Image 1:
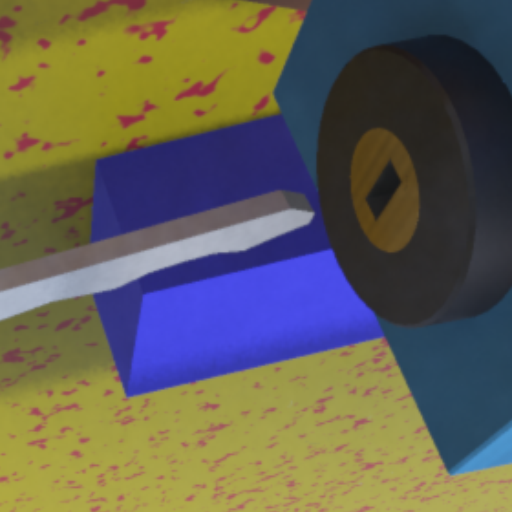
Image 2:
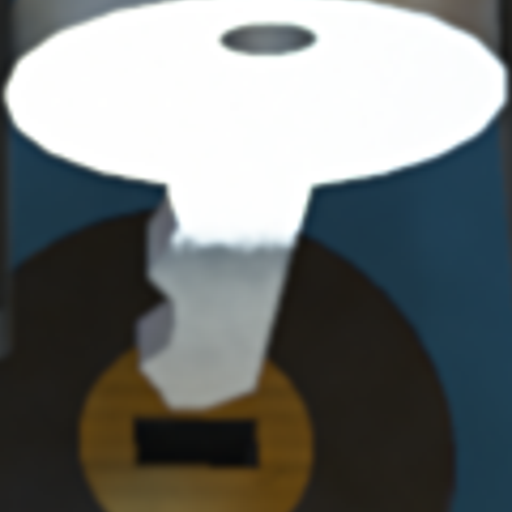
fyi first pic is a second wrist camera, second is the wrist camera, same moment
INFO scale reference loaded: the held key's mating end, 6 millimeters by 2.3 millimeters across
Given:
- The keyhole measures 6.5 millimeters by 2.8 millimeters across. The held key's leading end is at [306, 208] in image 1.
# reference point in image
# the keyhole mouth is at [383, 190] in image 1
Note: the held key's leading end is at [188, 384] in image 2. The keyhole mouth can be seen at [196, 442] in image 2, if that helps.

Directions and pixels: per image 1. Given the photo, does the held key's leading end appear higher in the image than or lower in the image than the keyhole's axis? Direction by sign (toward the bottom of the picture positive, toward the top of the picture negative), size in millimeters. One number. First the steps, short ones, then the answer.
Leading end at [306, 208], keyhole at [383, 190]
Gap along the axis ≈ 7.2 mm
Pushed straight in, it lands at [378, 194]
Its miss has a component of 2.9 px toward the bottom of the picture
Scale that way ≈ 10.33 px/mm
Offset = 2.9 / 10.33 = 0.3 mm
=> 0.3
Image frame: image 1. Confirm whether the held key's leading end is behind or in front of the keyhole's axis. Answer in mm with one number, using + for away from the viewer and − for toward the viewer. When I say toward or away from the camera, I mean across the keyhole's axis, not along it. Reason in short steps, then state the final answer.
Image 1: leading end at [306, 208], keyhole at [383, 190]
Image 2: leading end at [188, 384], keyhole at [196, 442]
Let g be the gap along the axis, d the offset away from image 1's camera, and s the offset downward in image 1
s ≈ 0.3 mm
In image 1 it looks 6.9 mm out along the axis: 0.88 g + 0.48 d = 6.9
In image 2 it looks -1.1 mm across the axis (right is positive): -0.96 d - 0.26 s = -1.1
Solving: g = 7.3 mm, d = 1.1 mm
=> 1.1
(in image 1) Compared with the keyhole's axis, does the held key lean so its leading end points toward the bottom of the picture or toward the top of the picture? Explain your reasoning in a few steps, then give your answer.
Leading end at [306, 208]
30 mm back along its center line: [12, 292]
If it were straight, that would be at [5, 266]
The difference has a component of 26.6 px toward the bottom of the picture
At about 10.42 px/mm, that's 26.6 / 10.42 = 2.6 mm
Its back end leans asin(2.6 / 30) = 5° that way, so its leading end points toward the top of the picture
=> up
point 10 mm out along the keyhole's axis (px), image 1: [283, 210]
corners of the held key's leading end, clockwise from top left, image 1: [303, 193], [314, 212], [309, 223], [298, 204]
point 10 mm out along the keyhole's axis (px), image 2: [215, 369]
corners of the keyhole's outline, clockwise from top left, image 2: [132, 416], [258, 418], [260, 469], [133, 467]
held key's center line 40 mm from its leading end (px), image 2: [250, 79]
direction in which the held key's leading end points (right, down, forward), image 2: [-0.05, 0.40, 0.91]
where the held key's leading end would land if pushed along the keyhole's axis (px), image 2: [175, 437]
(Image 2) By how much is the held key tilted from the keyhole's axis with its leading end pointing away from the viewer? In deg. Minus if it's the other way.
5
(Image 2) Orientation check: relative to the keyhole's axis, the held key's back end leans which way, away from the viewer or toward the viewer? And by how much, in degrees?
toward, 5 degrees
